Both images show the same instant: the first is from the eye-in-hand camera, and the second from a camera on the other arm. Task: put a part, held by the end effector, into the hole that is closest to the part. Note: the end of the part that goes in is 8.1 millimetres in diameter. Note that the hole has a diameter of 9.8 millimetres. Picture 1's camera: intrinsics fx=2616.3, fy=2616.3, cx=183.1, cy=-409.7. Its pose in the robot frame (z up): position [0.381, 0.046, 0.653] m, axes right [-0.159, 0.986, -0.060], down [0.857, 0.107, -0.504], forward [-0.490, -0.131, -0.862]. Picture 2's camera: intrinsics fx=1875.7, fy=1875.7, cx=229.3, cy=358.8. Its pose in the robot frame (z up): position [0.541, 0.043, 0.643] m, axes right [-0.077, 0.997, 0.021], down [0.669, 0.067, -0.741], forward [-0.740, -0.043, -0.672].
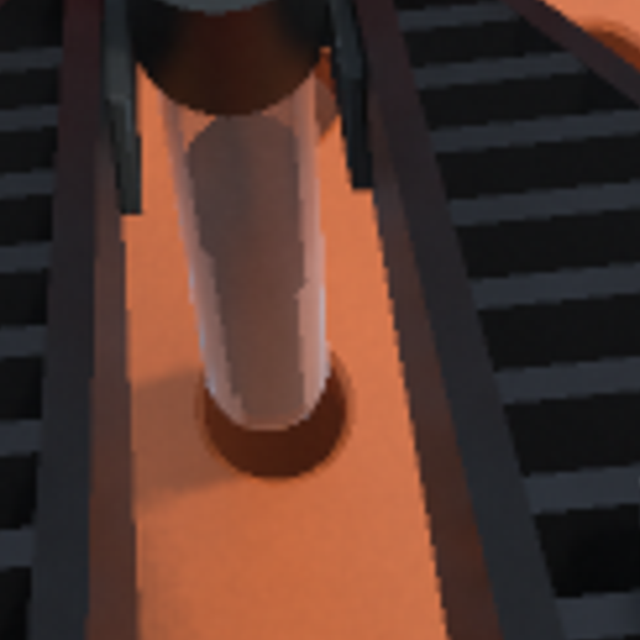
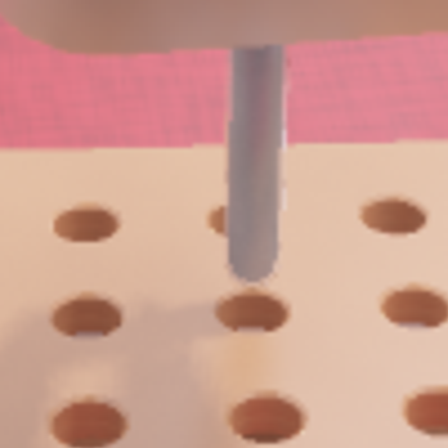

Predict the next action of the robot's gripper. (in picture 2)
It's lined up and straight, so push it straight in.
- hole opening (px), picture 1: (274, 405)
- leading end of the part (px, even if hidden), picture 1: (268, 385)
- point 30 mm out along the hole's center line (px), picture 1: (259, 249)
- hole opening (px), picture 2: (252, 310)
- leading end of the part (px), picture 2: (251, 282)
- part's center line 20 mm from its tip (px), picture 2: (254, 160)
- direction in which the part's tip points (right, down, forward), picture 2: [-0.01, 0.79, 0.62]
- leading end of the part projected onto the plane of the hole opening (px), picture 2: (250, 311)
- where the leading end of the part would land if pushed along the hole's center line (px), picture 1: (270, 408)
